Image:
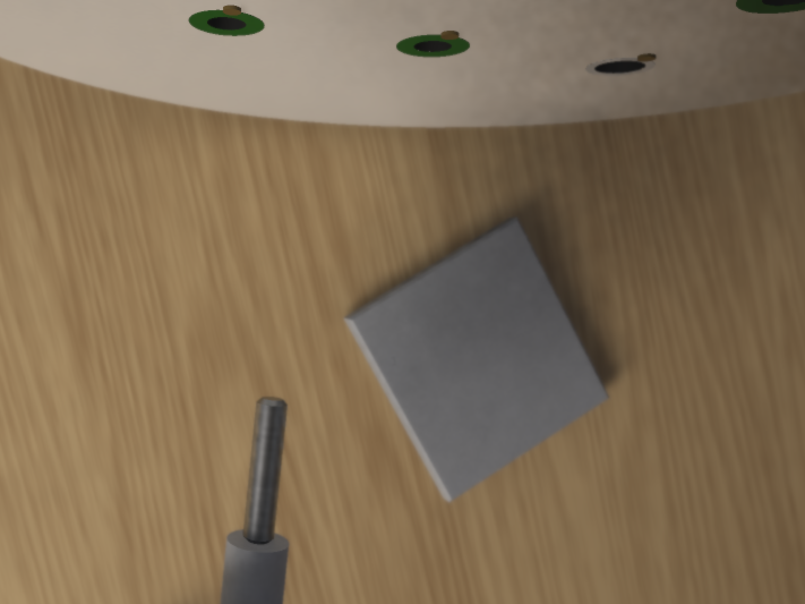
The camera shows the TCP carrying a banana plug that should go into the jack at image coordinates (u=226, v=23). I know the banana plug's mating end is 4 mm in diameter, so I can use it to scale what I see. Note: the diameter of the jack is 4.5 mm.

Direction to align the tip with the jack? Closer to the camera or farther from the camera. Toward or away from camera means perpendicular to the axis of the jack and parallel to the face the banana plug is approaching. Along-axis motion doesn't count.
Closer
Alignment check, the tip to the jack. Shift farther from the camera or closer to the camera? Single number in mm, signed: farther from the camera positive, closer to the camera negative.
-5.9
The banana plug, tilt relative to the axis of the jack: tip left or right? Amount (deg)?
Right, 3 deg
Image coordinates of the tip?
(272, 398)
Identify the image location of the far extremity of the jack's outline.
(227, 29)
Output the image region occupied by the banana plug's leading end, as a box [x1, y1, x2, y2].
[261, 396, 283, 400]
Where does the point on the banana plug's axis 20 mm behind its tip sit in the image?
(256, 555)
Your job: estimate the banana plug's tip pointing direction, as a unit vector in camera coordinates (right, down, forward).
[0.10, -0.99, -0.03]
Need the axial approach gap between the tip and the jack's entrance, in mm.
44.0 mm
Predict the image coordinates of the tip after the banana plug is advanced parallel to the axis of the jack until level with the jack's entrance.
(291, 43)
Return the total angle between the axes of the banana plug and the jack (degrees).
3 deg
